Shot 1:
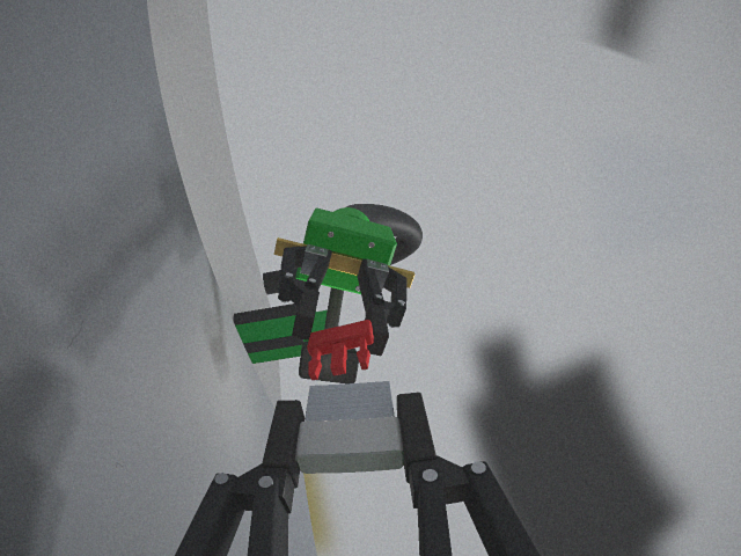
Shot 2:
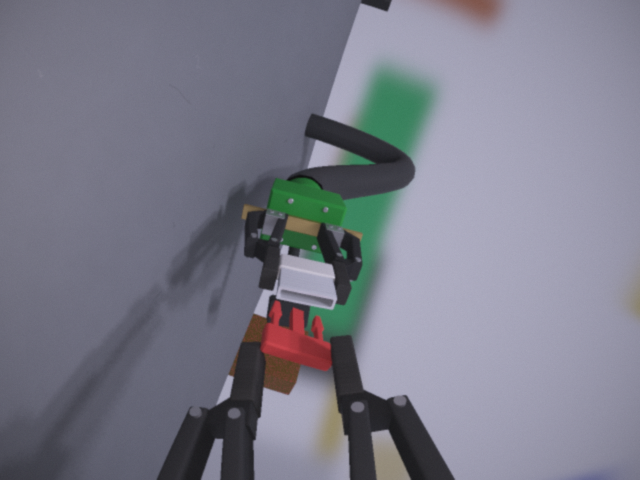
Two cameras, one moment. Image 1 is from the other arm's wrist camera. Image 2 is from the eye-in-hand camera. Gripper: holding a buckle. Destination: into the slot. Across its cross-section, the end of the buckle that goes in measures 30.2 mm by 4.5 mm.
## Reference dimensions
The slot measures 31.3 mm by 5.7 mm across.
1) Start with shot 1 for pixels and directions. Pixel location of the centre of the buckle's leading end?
(338, 371)
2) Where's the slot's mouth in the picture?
(350, 391)
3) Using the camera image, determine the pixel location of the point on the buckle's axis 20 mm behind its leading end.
(339, 347)
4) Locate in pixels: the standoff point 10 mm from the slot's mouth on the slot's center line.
(350, 376)
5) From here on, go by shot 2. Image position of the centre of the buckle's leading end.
(296, 311)
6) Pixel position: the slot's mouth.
(306, 298)
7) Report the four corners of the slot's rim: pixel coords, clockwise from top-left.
(281, 289), (334, 299), (331, 307), (279, 296)
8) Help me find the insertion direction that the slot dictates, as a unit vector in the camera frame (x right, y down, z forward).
[-0.07, -0.40, 0.91]
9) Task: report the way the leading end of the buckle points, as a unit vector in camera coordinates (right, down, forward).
[-0.08, -0.39, 0.92]
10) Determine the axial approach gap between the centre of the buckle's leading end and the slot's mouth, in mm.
10.6
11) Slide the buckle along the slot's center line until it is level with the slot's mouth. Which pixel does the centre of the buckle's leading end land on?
(296, 300)
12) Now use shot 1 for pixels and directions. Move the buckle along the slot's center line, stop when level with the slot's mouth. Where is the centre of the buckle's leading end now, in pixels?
(337, 386)
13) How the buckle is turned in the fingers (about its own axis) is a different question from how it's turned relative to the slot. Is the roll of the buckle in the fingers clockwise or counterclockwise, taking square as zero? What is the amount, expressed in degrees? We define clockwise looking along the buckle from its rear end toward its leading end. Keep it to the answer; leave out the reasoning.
30° clockwise
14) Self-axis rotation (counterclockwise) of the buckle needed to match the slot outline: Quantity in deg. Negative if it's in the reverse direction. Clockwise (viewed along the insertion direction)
11
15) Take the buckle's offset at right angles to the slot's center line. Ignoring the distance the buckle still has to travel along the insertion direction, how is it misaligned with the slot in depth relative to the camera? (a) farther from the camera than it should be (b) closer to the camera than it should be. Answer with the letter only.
b
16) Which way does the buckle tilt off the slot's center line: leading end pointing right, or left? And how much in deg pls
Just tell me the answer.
0°
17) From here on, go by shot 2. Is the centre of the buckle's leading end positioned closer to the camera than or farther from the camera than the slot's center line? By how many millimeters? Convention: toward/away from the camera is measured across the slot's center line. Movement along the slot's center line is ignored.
1.4 mm farther
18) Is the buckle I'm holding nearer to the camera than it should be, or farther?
It's farther than it should be.
